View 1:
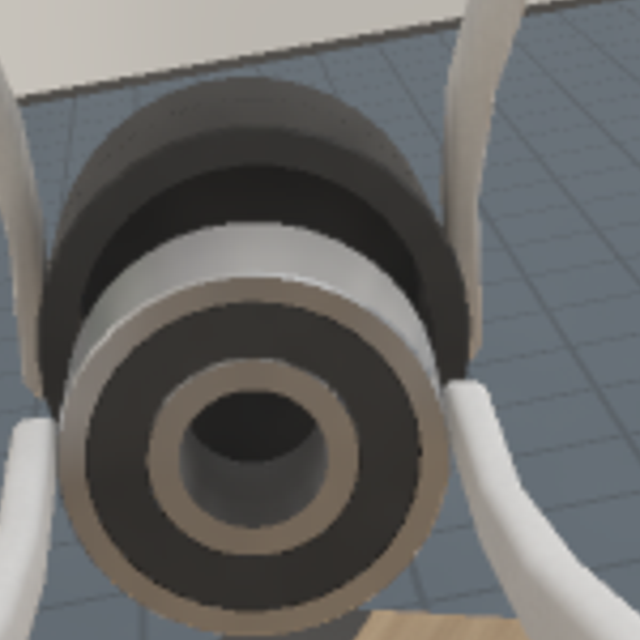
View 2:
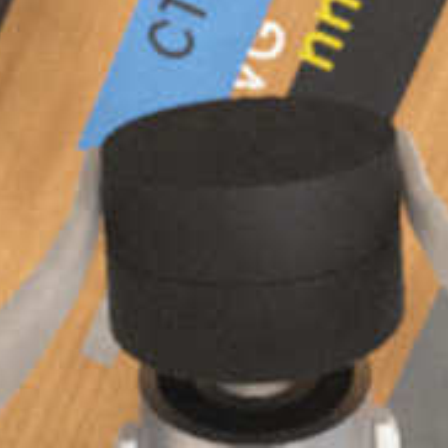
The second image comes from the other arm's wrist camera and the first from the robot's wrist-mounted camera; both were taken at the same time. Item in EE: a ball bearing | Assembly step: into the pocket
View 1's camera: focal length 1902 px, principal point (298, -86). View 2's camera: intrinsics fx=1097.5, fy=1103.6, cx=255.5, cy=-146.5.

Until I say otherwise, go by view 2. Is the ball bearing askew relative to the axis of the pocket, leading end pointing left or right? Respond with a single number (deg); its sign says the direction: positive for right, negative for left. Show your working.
Leading end at (254, 368)
10 mm back along its center line: (255, 435)
If it were straight, that would be at (258, 439)
The difference has a component of 2.7 px left
At about 7.17 px/mm, that's 2.7 / 7.17 = 0.4 mm
Its back end leans asin(0.4 / 10) = 2° that way, so its leading end points right
Answer: 2

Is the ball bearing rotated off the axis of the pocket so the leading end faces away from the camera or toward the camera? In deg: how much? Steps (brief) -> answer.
Leading end at (254, 368)
10 mm back along its center line: (255, 435)
If it were straight, that would be at (258, 439)
The difference has a component of 4.0 px away from the camera
At about 4.1 px/mm, that's 4.0 / 4.1 = 1.0 mm
Its back end leans asin(1.0 / 10) = 6° that way, so its leading end points toward the camera
Answer: toward, 6°

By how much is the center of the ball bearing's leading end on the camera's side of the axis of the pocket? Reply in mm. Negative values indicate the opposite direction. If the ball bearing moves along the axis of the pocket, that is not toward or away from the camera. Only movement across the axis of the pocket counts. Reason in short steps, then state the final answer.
View 2: leading end at (254, 368), pocket at (257, 309)
View 1: leading end at (252, 398), pocket at (255, 339)
Let g be the gap along the axis, d the offset away from view 2's camera, and s the offset to the right in view 2
s ≈ -0.7 mm
In view 2 it looks 7.6 mm out along the axis: 0.91 g - 0.42 d = 7.6
In view 1 it looks 4.9 mm out along the axis: 0.32 g + 0.95 d + 0.03 s = 4.9
Solving: g = 9.3 mm, d = 2.0 mm
Answer: -2.0
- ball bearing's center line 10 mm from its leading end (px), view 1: (253, 453)
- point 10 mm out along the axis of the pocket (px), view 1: (259, 377)
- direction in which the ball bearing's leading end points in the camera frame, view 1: [-0.03, -0.20, 0.98]
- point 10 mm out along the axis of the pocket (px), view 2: (260, 381)
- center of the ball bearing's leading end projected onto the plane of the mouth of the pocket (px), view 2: (251, 302)
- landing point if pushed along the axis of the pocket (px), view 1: (249, 362)
